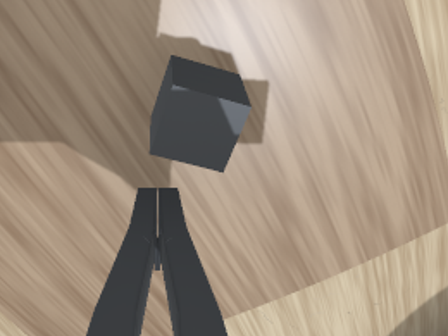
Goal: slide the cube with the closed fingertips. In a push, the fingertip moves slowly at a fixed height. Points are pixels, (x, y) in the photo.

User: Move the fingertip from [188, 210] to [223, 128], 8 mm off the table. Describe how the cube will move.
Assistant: It slides, and turns counterclockwise by about 30° (seen from above).
